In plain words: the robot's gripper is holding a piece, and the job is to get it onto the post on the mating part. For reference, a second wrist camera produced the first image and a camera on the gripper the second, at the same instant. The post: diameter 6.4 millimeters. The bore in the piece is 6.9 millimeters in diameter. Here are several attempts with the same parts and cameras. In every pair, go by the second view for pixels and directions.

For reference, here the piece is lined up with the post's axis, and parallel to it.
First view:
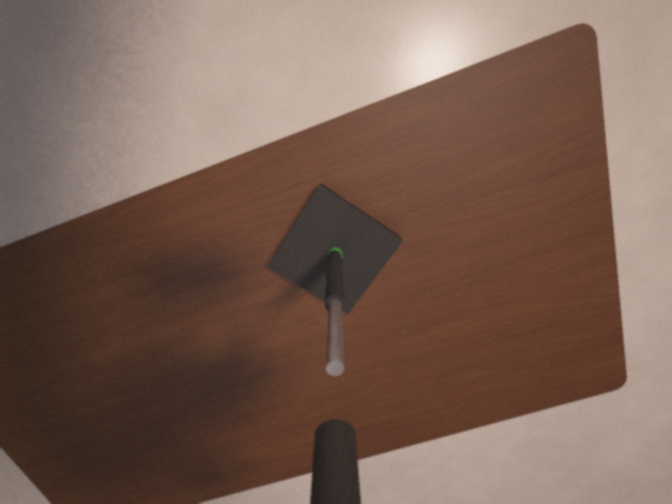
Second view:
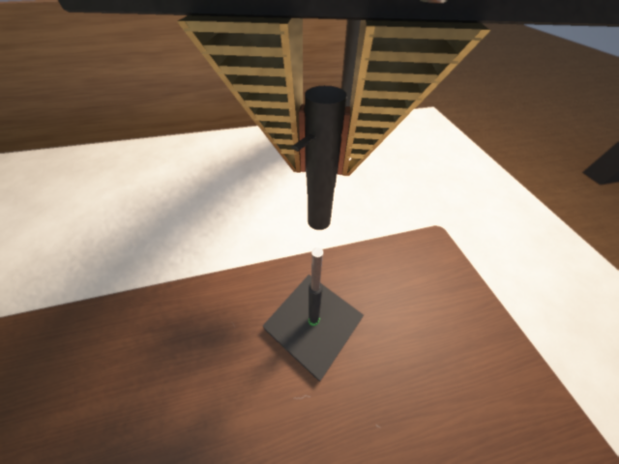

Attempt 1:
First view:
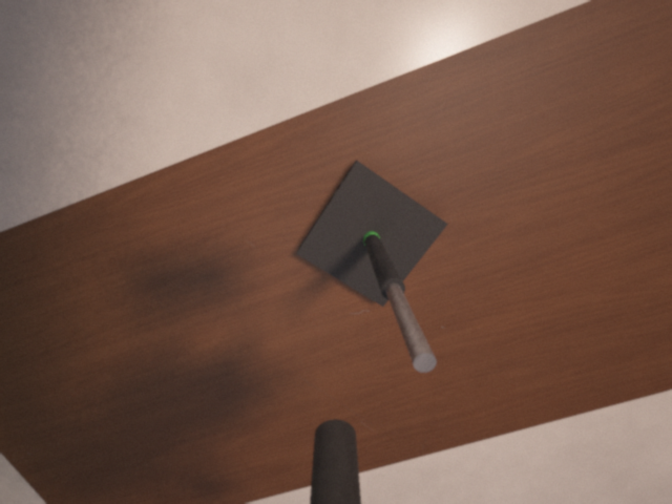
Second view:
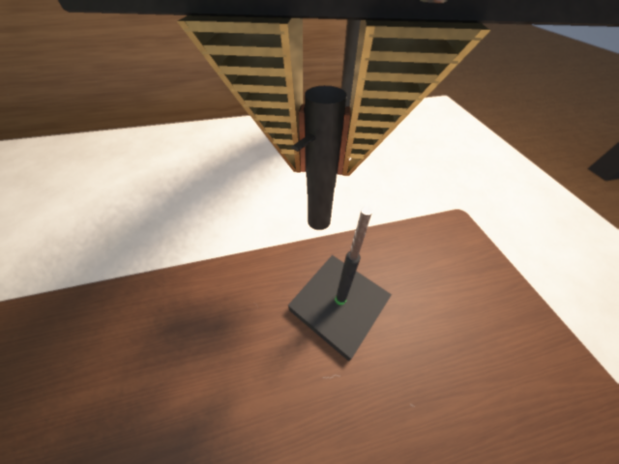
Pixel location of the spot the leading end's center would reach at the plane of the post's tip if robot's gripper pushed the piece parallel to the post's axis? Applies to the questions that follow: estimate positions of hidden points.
[318, 231]

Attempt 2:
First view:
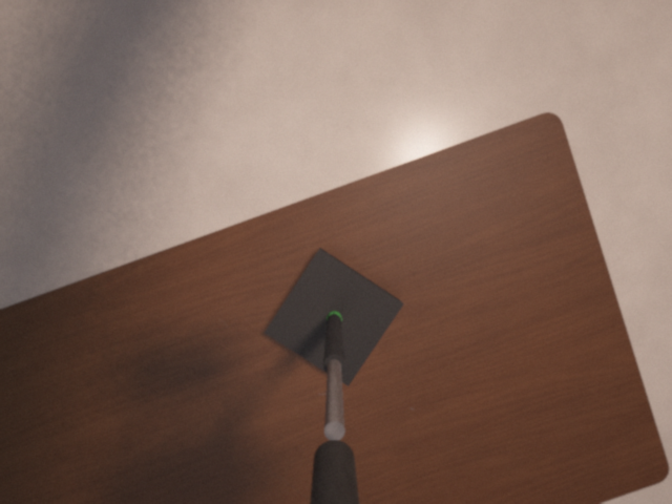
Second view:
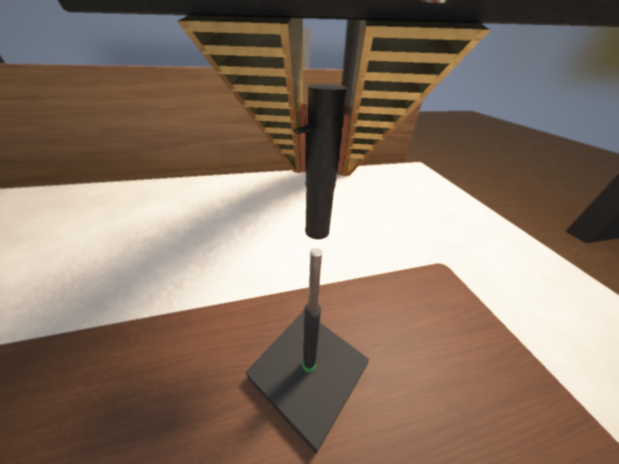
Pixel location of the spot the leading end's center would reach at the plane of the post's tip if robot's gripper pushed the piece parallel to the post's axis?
[316, 251]
